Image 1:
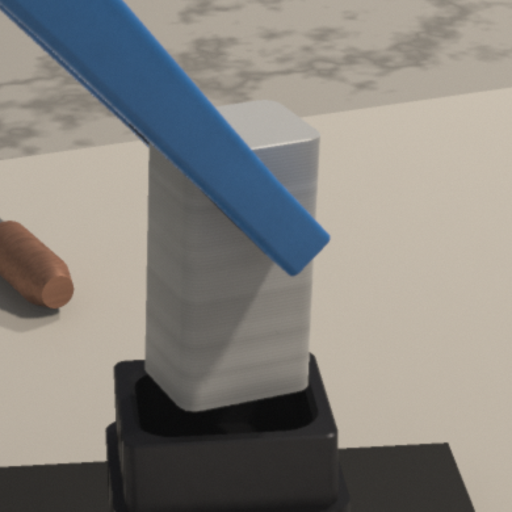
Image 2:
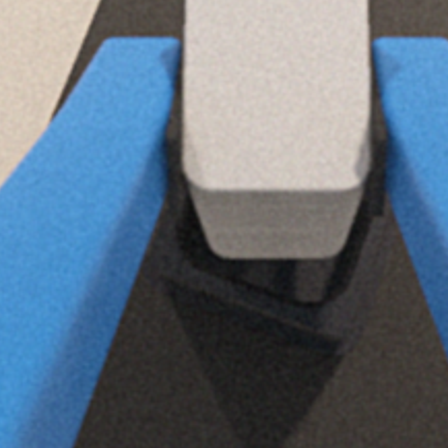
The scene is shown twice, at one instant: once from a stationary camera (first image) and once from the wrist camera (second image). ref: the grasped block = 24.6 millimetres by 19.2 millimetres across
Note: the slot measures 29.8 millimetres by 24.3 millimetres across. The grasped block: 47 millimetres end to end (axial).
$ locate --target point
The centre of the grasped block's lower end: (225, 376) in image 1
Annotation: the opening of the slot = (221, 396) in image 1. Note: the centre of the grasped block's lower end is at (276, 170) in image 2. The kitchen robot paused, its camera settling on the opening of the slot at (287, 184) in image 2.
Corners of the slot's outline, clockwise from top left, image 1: (132, 367), (297, 358), (316, 426), (141, 435)
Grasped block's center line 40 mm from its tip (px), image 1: (232, 167)
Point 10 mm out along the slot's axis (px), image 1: (220, 345)
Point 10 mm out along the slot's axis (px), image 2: (286, 172)
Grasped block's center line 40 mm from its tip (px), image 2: (276, 93)
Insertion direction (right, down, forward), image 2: [0.02, 0.24, 0.97]
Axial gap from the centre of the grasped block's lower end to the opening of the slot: 3 mm
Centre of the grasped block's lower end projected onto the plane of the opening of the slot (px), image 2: (277, 173)
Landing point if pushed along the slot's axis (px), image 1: (225, 390)
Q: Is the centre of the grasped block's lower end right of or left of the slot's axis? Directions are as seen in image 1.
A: Right
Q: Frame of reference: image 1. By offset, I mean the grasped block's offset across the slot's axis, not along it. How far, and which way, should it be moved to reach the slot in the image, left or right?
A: 1 mm left
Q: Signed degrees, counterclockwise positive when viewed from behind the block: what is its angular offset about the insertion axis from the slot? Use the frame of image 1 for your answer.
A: +20
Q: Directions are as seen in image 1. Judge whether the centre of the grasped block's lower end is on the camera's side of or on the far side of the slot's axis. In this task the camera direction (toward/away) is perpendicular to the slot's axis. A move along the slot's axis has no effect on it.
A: Far side
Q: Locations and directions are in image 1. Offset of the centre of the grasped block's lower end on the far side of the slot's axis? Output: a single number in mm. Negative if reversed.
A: 2
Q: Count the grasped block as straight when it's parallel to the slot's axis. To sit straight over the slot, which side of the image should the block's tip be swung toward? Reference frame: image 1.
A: Right
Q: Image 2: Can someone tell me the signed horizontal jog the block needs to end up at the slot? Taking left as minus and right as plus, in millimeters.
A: +1 mm
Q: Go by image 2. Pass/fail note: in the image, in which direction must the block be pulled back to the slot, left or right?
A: Right
